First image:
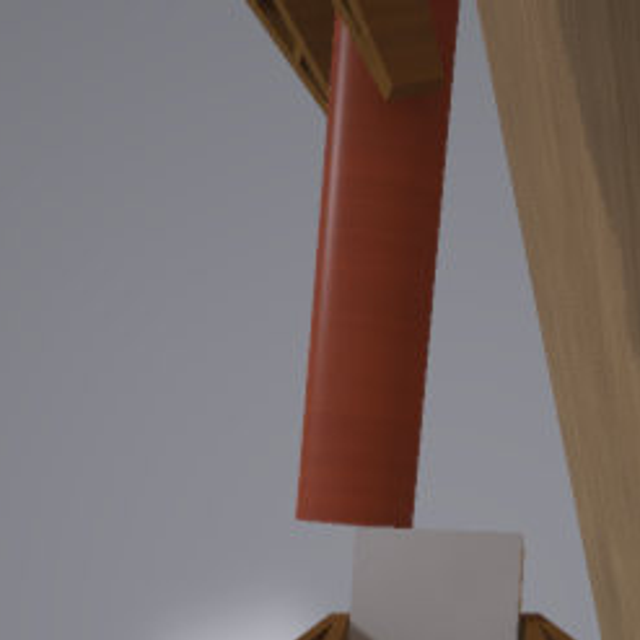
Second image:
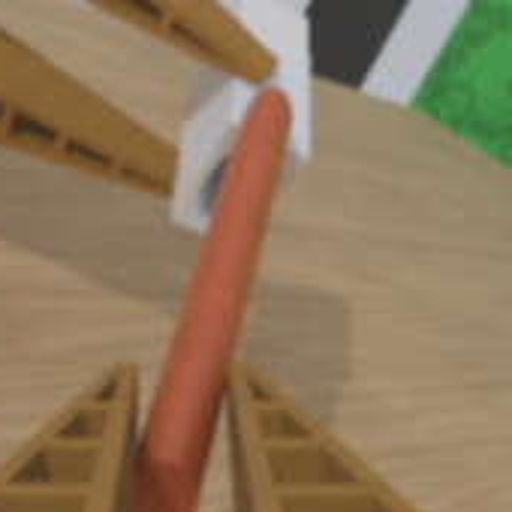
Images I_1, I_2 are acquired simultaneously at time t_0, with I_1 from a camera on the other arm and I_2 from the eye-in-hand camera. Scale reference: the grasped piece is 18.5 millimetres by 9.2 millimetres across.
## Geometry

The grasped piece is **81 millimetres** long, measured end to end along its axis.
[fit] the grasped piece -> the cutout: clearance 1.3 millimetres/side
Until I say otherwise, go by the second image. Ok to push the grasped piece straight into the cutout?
Not yet. Tilt the grasped piece's rear end 8° right, pivoting on its leading end. Twist it 16° clockwise, as seen from its rear end. Move the grasped piece 4 mm left and 14 mm away from the camera. Then slide it straight in.
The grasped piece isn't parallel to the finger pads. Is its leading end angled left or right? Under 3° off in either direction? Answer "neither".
right
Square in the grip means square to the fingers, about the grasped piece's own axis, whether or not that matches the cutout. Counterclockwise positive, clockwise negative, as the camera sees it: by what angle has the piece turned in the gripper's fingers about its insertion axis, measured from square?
-10°
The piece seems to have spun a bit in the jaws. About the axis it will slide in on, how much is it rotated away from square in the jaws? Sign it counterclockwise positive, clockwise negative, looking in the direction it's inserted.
-10°
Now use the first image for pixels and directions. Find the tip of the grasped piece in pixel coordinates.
[354, 525]
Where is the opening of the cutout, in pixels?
[443, 537]
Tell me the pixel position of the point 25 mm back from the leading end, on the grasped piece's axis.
[368, 364]
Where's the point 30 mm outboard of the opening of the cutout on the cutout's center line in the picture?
[454, 352]
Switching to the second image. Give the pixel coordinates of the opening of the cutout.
[237, 189]
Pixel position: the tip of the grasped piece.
[264, 132]
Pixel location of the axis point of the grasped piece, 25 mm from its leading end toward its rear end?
[239, 219]
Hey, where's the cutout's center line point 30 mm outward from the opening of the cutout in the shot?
[229, 300]
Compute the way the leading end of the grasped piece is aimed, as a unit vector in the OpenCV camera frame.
[0.23, -0.71, 0.66]
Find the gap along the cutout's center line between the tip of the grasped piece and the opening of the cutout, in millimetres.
1
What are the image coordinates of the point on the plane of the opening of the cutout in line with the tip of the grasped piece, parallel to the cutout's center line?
[264, 128]
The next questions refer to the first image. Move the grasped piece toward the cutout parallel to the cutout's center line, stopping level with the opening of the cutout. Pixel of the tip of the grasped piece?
[354, 532]
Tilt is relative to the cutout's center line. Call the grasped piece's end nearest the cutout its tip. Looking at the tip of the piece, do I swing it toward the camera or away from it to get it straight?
Toward
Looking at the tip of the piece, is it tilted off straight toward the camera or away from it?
Away
